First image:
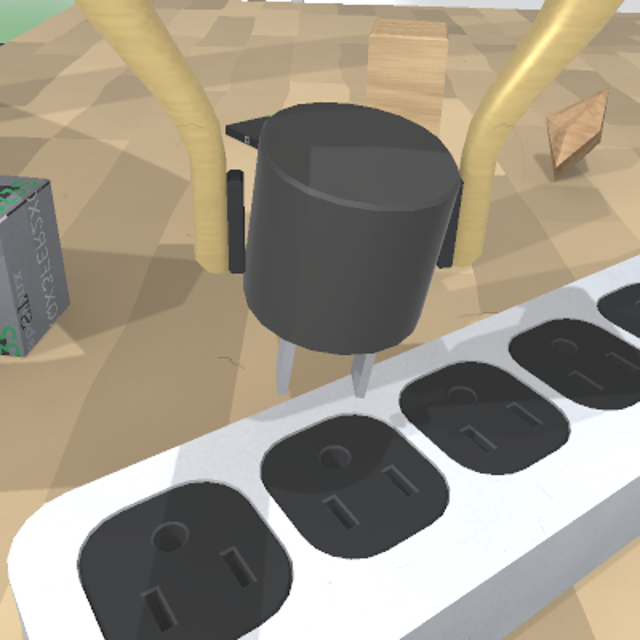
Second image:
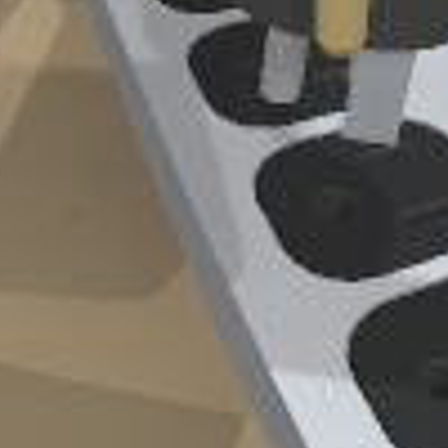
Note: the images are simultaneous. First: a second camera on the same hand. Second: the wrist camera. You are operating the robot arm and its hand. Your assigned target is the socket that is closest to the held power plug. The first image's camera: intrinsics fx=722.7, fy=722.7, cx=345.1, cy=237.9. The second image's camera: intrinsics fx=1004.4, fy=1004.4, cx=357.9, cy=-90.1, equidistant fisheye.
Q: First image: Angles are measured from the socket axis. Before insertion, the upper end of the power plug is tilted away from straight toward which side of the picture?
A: Right
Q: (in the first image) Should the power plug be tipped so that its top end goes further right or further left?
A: left
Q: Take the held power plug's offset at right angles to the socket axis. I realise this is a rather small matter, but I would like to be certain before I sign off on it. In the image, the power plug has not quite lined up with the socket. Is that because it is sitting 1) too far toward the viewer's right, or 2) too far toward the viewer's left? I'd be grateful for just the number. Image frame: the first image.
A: 2
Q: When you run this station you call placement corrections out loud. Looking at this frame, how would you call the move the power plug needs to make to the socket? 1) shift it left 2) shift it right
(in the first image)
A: 2
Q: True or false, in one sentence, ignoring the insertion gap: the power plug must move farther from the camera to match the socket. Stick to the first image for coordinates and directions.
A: False, it must not move farther from the camera.
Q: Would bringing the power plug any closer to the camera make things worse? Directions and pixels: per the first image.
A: No
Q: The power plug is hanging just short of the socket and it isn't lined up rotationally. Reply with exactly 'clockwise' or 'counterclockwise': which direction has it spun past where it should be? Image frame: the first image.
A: clockwise
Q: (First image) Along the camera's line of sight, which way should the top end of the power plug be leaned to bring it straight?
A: Away from the camera
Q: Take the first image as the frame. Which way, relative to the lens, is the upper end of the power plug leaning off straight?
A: Toward the lens
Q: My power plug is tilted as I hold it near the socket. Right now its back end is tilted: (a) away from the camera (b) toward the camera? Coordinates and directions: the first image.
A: b
